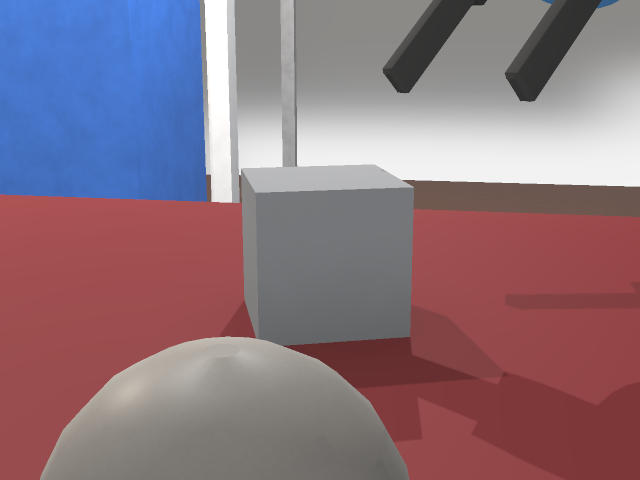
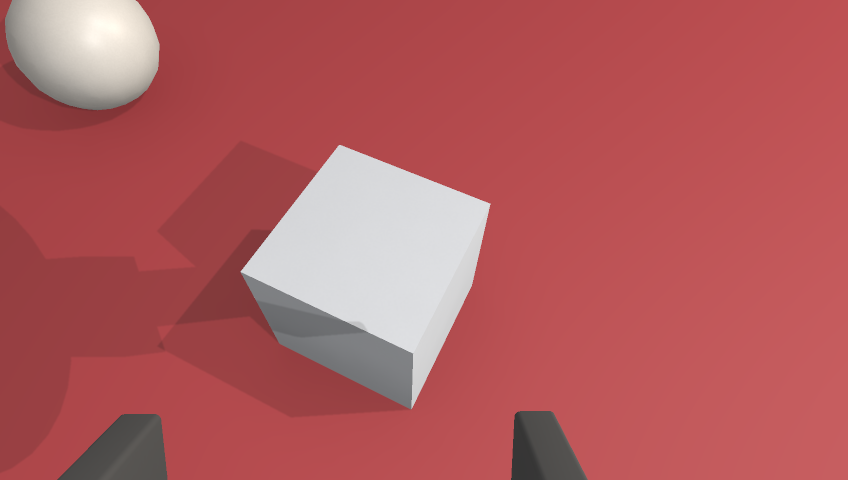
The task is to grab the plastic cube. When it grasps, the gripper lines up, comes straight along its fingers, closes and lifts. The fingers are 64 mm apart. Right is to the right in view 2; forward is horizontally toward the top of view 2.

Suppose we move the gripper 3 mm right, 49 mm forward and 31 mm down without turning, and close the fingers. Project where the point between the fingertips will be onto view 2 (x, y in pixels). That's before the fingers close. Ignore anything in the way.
(376, 288)

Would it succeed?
No

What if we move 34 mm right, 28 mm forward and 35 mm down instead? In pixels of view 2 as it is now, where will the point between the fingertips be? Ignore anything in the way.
(486, 367)

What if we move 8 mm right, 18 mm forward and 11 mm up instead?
(384, 335)
